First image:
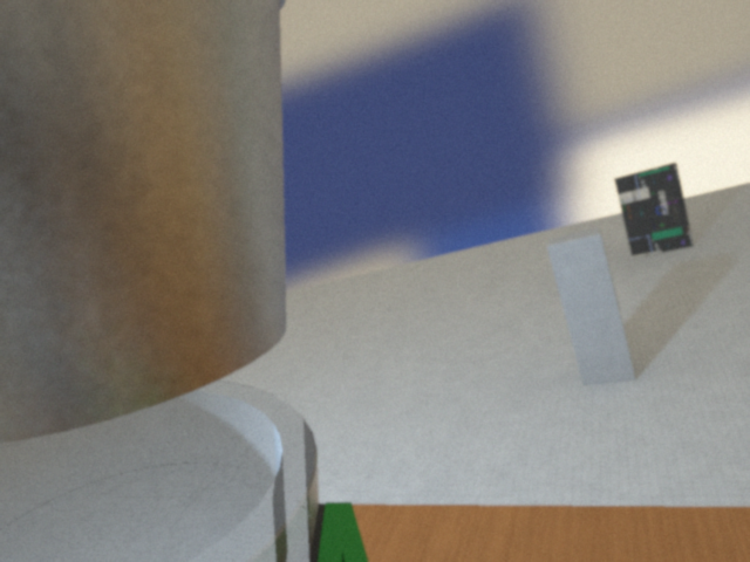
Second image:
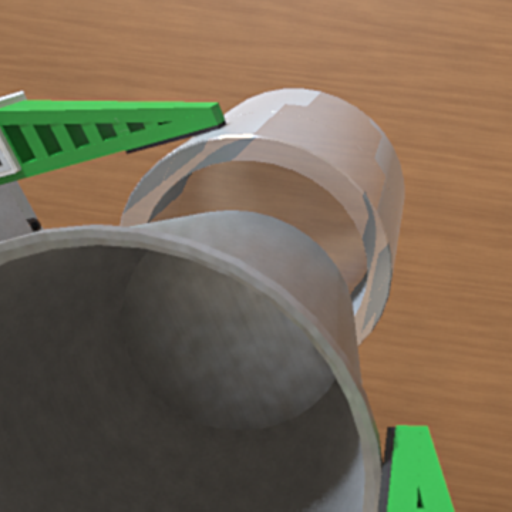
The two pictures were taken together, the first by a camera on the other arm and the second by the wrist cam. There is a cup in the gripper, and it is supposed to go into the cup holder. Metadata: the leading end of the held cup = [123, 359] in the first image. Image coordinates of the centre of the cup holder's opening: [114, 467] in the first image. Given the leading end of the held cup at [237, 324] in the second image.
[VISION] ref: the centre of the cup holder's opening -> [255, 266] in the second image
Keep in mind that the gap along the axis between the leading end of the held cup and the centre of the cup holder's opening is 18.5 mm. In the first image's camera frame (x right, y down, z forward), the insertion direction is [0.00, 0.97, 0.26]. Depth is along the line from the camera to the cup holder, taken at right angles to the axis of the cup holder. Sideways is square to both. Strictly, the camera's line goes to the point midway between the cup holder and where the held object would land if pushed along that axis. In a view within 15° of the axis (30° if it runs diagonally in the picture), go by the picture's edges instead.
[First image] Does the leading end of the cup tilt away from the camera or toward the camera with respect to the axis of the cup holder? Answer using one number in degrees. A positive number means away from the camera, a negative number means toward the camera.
-8

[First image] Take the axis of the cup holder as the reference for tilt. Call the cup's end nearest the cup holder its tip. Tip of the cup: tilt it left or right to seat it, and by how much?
Left by 6°

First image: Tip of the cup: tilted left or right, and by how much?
Right by 6°
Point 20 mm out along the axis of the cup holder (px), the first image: [95, 350]
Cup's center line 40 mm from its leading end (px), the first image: [49, 78]
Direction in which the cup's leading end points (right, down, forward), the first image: [0.15, 0.97, 0.19]
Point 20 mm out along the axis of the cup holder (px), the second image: [227, 313]
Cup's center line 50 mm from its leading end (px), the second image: [115, 487]
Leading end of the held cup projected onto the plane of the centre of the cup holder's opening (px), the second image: [262, 280]
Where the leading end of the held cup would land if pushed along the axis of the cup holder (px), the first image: [138, 466]

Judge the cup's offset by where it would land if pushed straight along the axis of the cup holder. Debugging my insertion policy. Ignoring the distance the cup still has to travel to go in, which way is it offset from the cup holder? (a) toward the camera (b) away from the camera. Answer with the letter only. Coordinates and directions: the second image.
b

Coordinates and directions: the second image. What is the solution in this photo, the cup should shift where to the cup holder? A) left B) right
A

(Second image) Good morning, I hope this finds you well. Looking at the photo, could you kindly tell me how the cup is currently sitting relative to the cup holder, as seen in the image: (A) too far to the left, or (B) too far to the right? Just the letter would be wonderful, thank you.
B
